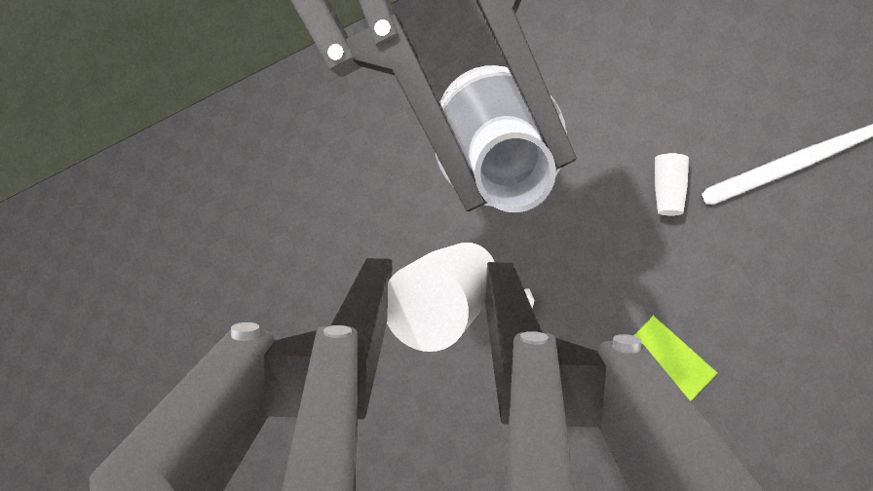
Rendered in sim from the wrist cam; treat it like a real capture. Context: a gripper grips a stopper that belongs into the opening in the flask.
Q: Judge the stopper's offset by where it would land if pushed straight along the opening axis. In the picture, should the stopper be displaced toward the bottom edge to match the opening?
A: No
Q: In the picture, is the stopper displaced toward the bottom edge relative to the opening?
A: Yes
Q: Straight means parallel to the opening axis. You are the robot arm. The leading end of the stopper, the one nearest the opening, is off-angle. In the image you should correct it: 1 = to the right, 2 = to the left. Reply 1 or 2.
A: 2
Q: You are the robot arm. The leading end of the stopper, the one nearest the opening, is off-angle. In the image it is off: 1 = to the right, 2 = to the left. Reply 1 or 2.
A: 1
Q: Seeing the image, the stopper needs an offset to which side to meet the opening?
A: The right
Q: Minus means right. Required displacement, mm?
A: -13.2 mm
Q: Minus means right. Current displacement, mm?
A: 13.2 mm
